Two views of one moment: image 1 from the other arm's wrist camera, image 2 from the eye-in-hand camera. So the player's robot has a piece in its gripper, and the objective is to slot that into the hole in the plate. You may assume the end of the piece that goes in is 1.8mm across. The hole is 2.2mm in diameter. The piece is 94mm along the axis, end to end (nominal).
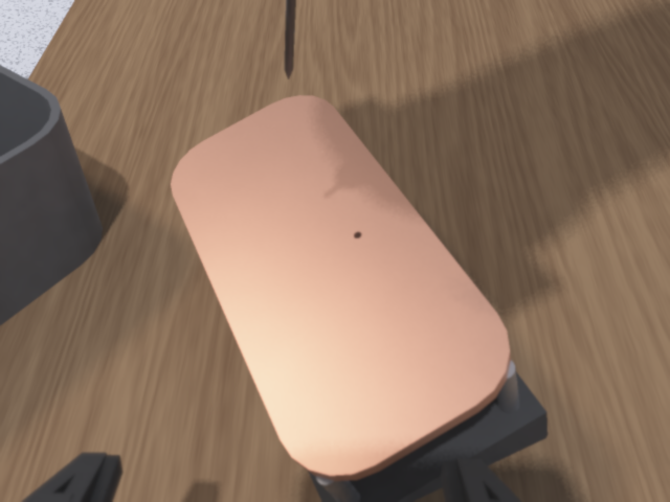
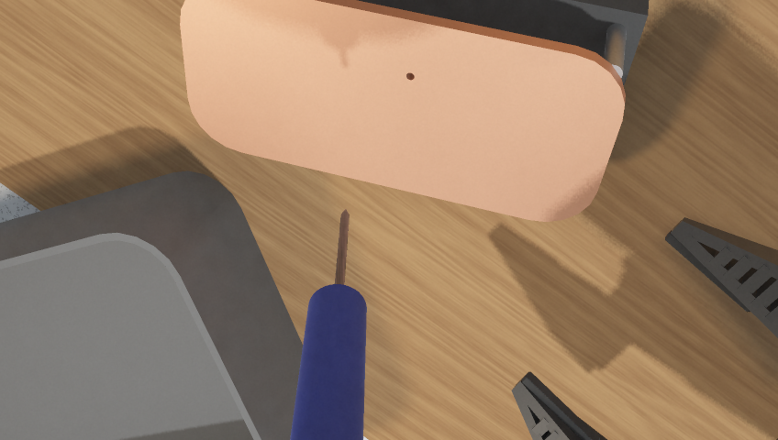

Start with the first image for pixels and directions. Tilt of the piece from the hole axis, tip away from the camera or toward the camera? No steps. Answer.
Away
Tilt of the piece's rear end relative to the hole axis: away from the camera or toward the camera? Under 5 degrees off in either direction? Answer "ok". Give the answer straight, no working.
Toward
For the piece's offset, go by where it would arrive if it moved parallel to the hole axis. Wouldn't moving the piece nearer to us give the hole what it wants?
Yes
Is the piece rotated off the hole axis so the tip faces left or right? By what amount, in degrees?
Left, 18 degrees
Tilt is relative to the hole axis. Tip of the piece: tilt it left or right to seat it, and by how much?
Right by 18°
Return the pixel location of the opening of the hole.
(357, 235)
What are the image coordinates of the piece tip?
(288, 79)
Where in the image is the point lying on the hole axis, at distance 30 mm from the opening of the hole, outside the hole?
(325, 156)
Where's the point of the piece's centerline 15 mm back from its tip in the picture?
(290, 18)
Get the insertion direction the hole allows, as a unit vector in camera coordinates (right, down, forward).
[0.26, 0.57, 0.78]
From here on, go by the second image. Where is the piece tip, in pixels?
(345, 209)
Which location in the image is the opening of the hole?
(410, 76)
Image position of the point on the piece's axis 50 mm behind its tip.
(333, 356)
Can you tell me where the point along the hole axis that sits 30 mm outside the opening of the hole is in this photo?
(380, 146)
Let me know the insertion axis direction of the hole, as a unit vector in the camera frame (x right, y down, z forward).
[0.25, -0.66, 0.71]
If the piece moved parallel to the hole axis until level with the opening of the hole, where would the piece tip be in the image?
(403, 77)
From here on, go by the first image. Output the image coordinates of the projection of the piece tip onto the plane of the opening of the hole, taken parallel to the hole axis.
(351, 232)
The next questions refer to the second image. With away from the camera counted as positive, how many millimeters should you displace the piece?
-1.2 mm
